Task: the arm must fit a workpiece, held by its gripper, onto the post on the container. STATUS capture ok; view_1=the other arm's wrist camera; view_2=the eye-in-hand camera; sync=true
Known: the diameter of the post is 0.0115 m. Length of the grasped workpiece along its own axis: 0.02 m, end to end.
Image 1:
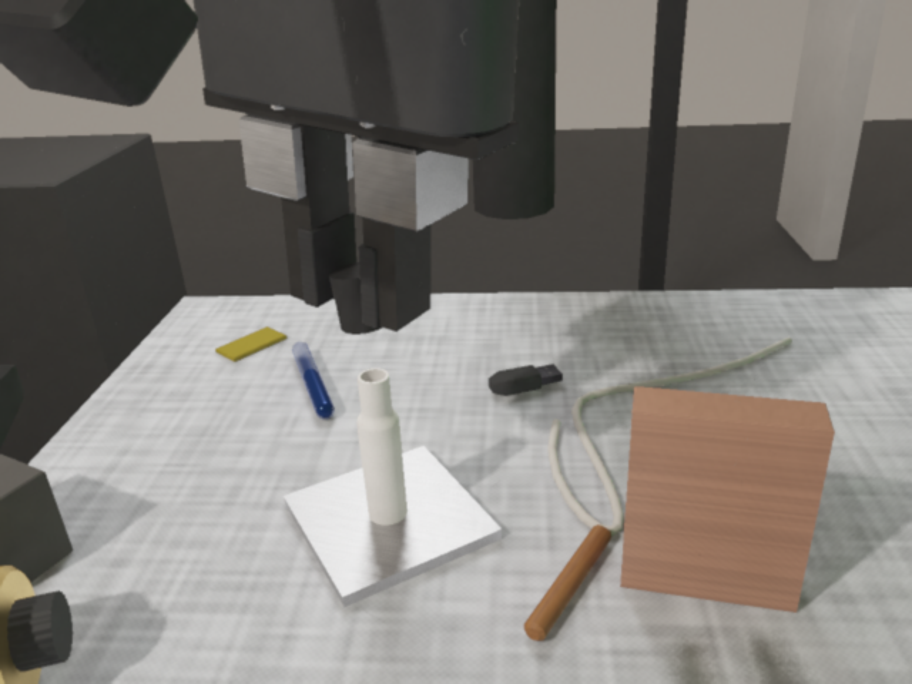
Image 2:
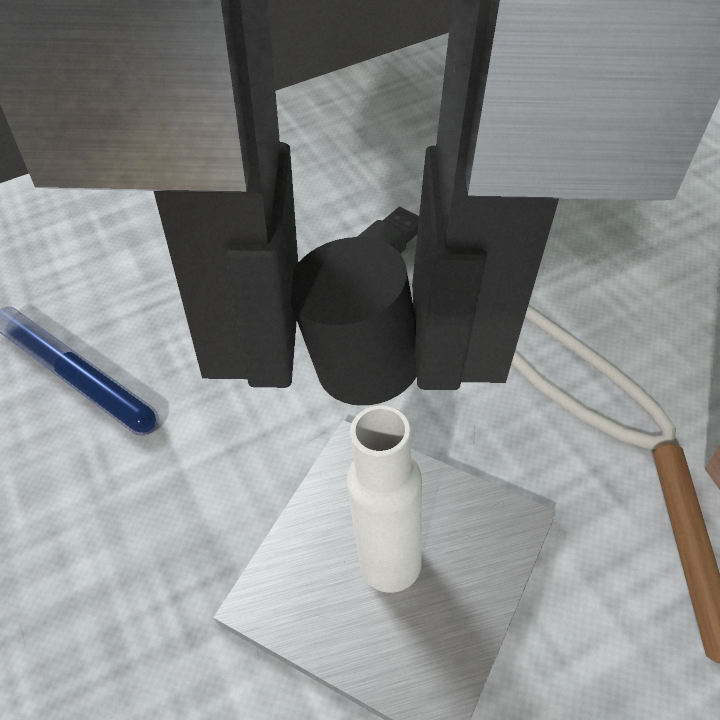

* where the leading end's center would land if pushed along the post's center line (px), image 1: (371, 374)
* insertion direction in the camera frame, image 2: [0.05, 0.62, 0.78]
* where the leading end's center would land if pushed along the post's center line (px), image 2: (375, 428)

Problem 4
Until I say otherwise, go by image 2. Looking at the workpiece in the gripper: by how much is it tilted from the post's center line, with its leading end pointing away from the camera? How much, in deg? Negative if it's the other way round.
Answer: -0.8
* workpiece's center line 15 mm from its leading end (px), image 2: (352, 302)
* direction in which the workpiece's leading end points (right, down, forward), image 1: [0.14, 0.91, 0.39]
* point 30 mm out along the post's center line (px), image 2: (372, 326)
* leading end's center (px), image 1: (366, 324)
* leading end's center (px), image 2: (369, 362)
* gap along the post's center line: 20.3 mm
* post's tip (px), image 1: (373, 375)
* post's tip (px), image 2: (380, 429)

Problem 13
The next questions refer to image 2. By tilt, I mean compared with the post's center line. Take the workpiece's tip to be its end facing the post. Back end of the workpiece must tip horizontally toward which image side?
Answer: Right
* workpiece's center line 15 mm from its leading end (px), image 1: (357, 284)

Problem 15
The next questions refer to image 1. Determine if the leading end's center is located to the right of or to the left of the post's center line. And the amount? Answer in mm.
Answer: 0.5 mm left
